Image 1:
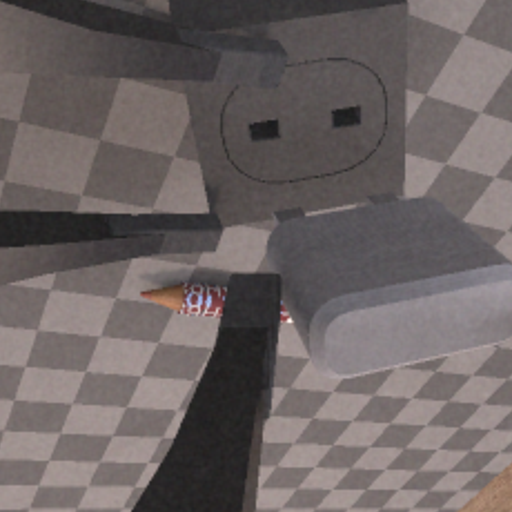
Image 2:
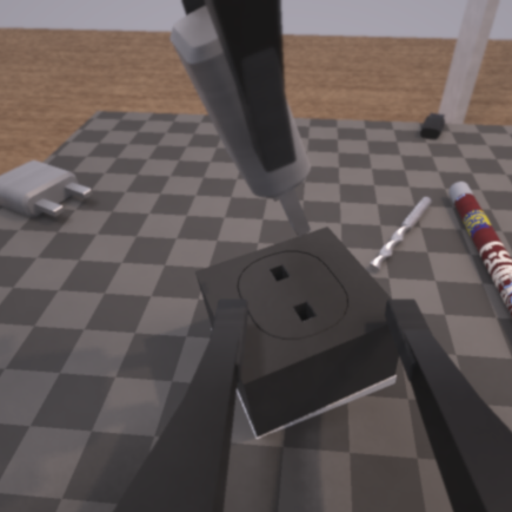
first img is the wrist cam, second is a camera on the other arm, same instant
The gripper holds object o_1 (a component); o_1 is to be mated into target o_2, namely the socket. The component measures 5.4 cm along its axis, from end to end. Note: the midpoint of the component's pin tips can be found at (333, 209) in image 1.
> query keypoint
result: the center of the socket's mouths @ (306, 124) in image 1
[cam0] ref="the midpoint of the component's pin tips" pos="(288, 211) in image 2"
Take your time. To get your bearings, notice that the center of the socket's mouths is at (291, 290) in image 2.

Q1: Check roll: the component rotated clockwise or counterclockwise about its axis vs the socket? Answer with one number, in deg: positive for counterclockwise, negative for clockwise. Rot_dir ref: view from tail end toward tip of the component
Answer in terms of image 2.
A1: -3.9
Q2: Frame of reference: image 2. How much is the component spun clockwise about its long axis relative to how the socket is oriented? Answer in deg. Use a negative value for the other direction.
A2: +3.9
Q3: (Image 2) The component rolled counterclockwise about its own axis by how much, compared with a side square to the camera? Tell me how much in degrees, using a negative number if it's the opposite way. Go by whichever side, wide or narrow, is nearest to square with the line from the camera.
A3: +6.6
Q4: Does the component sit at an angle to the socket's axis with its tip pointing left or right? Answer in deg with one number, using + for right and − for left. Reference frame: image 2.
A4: +16.2
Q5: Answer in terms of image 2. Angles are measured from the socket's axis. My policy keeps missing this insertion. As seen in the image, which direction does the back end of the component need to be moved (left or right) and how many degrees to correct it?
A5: Right, 16.2 degrees
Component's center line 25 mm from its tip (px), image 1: (369, 254)
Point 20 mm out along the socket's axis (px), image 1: (322, 167)
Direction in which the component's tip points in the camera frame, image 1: [-0.29, -0.40, 0.87]
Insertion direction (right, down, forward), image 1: [-0.22, -0.64, 0.73]
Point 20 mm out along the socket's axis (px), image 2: (287, 248)
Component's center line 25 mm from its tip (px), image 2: (257, 139)
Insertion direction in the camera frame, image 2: [0.08, 0.71, 0.70]
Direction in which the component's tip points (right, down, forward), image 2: [0.35, 0.65, 0.68]
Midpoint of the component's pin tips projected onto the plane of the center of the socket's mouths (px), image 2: (294, 290)
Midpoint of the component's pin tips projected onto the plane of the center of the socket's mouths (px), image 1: (303, 128)
